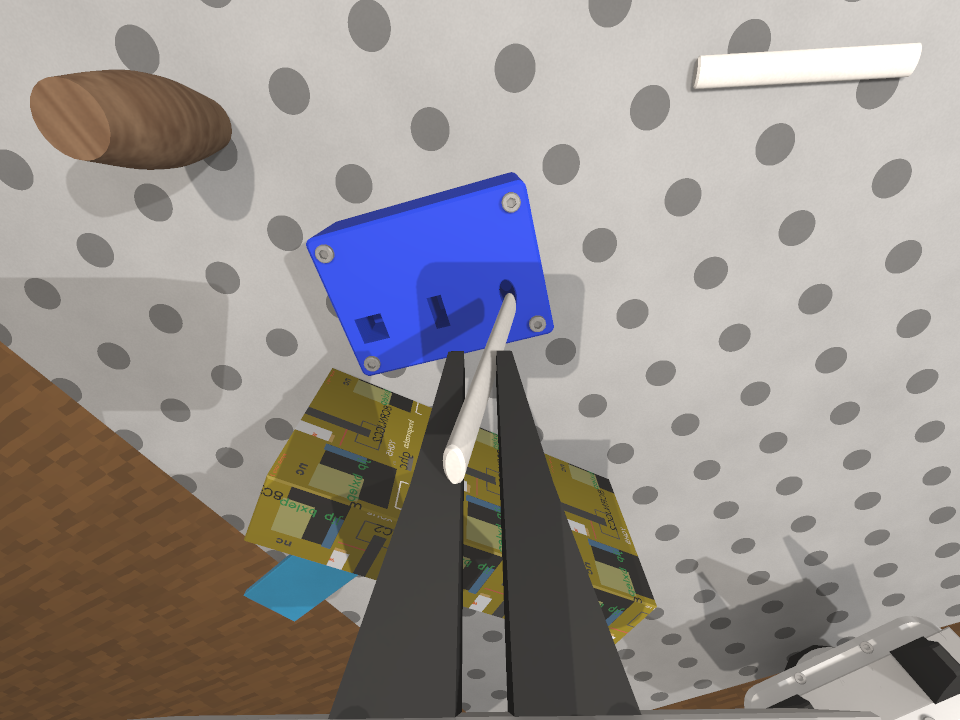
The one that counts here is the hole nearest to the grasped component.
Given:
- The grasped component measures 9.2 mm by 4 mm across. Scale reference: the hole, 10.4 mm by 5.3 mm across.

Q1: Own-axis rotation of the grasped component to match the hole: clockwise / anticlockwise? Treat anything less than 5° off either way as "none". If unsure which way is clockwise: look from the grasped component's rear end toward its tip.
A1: anticlockwise
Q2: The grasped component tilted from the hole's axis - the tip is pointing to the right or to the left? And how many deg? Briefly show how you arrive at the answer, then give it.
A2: Tip at [509, 306]
50 mm back along its center line: [477, 399]
If it were straight, that would be at [525, 392]
The difference has a component of 49.3 px to the left
At about 4.79 px/mm, that's 49.3 / 4.79 = 10.3 mm
Its rear end leans asin(10.3 / 50) = 12° that way, so its tip points to the right
Answer: right, 12°
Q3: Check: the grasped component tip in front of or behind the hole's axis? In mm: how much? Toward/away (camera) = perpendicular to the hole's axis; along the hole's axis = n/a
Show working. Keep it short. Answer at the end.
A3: Tip at [509, 306], hole at [507, 294]
Gap along the axis ≈ 13.9 mm
Pushed straight in, it lands at [506, 291]
Its miss has a component of 3.4 px toward the viewer
Scale that way ≈ 2.82 px/mm
Offset = 3.4 / 2.82 = 1.2 mm
Answer: in front, 1.2 mm
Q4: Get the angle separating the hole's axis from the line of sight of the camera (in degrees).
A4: 20°
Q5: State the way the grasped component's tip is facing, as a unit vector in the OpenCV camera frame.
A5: [0.19, -0.50, 0.84]
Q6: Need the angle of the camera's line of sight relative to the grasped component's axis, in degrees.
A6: 24°
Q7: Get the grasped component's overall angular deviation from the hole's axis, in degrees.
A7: 12°
